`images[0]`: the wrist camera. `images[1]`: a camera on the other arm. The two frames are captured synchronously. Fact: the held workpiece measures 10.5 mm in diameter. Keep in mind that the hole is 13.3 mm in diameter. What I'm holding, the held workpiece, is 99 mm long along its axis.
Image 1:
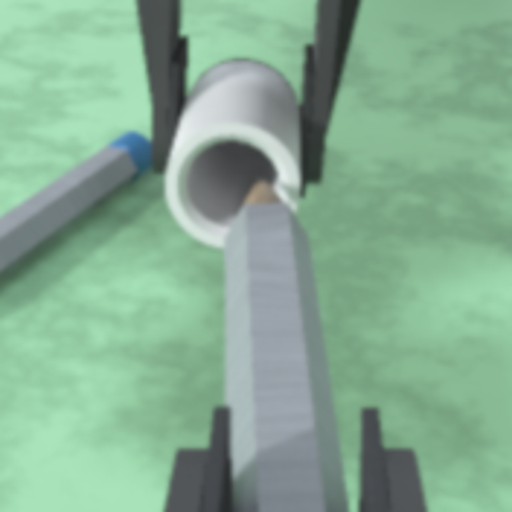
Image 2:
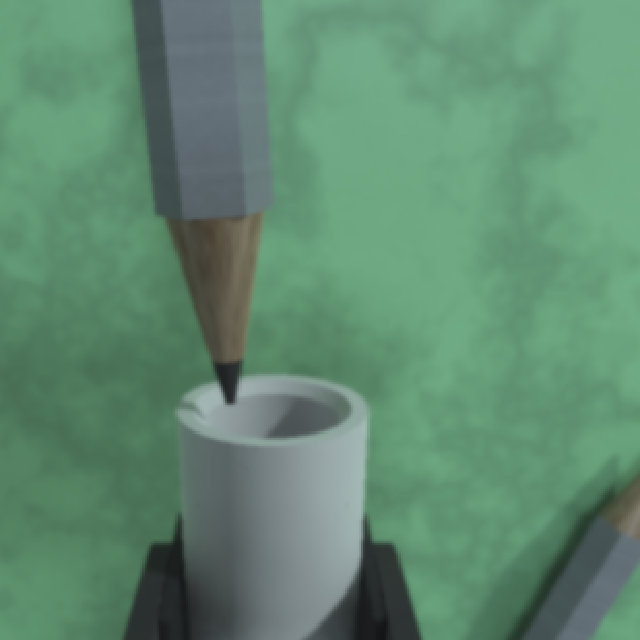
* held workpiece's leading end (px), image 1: (262, 180)
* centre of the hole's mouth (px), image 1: (232, 187)
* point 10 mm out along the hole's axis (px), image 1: (229, 215)
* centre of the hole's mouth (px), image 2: (272, 406)
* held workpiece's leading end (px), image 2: (230, 402)
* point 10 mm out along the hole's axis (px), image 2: (272, 307)
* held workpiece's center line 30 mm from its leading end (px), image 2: (201, 60)
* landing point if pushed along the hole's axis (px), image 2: (230, 413)
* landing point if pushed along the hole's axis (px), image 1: (262, 177)
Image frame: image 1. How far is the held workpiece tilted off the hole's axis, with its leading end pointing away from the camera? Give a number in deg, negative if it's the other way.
-2
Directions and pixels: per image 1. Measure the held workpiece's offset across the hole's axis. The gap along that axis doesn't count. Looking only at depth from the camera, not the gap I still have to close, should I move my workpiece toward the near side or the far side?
Toward the far side.
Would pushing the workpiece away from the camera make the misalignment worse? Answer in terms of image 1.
No
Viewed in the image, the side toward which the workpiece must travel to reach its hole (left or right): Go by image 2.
Right
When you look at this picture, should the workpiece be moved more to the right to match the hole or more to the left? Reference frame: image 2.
right
